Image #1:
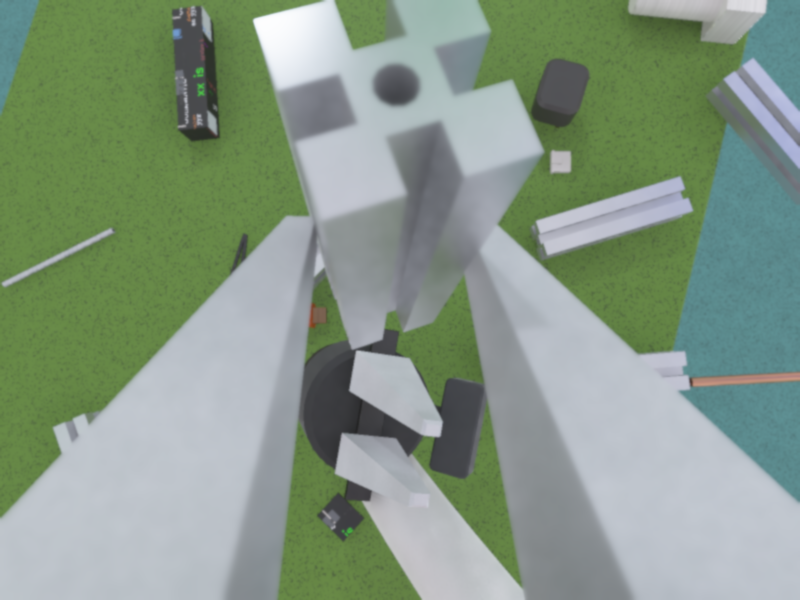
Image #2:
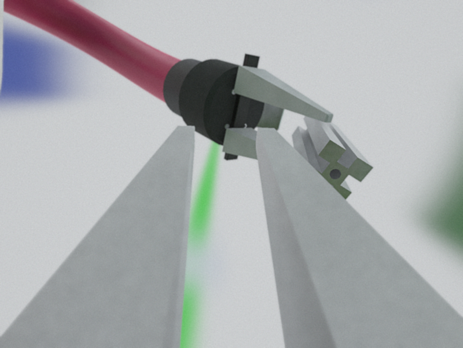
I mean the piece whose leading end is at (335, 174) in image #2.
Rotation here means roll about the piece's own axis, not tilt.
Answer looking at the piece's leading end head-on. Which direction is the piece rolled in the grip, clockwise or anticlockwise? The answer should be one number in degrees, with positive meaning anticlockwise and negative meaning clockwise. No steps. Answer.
-19
